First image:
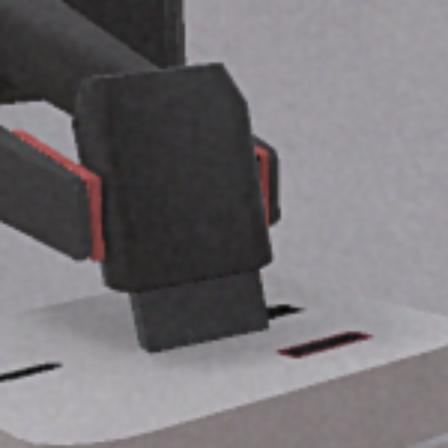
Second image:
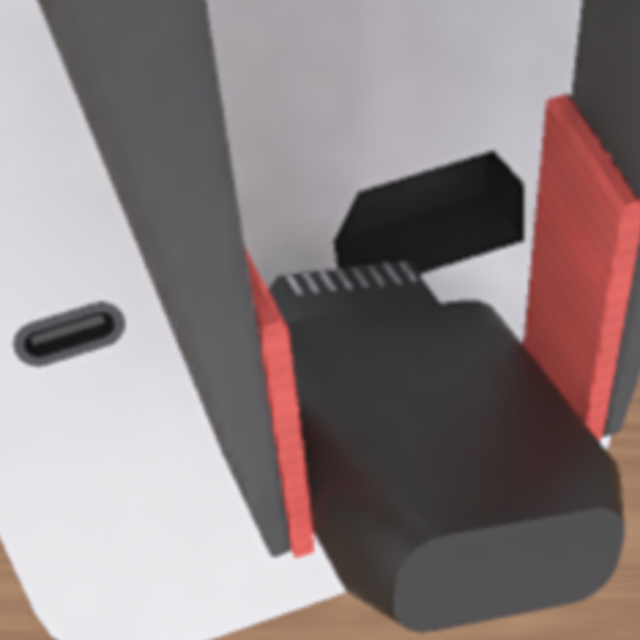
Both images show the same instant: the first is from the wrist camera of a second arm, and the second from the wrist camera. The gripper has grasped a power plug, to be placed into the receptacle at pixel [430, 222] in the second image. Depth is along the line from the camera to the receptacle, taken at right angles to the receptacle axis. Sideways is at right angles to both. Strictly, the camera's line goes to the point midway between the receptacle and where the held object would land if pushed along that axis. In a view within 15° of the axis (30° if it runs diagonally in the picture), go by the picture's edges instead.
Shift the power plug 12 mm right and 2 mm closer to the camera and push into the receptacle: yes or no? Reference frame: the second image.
No. Tilt the power plug's back end 2° farther from the camera, pivoting on its tip. Turn it 11° counterclockwise, as seen from its back end. Then make that move, and push it straight in.
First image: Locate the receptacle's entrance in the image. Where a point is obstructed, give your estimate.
[239, 319]
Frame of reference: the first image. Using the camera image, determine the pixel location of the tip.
[201, 336]
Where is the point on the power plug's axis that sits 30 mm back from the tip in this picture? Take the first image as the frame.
[165, 139]
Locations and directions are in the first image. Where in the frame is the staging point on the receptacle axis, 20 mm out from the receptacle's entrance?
[220, 195]
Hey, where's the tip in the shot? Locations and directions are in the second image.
[341, 314]
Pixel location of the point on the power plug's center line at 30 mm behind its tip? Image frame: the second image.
[462, 497]
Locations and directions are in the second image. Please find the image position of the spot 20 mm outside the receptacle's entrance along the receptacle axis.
[518, 342]
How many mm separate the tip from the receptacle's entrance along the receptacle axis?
0 mm
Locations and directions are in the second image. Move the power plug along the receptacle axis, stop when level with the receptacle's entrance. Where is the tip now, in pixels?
[340, 312]
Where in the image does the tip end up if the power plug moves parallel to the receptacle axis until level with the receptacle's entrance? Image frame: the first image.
[202, 339]
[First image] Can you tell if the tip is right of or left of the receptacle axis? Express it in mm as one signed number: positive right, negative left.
-6
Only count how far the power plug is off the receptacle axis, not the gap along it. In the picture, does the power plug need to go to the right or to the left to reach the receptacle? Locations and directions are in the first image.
It needs to go to the right.
